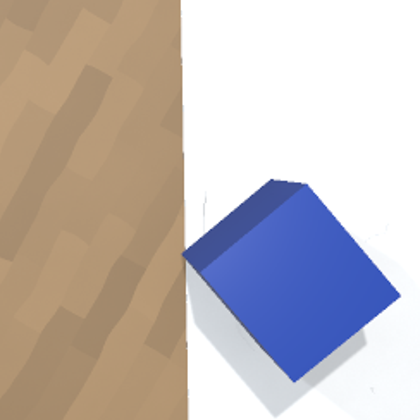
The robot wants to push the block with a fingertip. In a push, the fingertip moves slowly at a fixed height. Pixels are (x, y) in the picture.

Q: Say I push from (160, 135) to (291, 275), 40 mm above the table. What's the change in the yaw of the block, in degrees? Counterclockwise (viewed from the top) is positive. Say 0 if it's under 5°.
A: 0
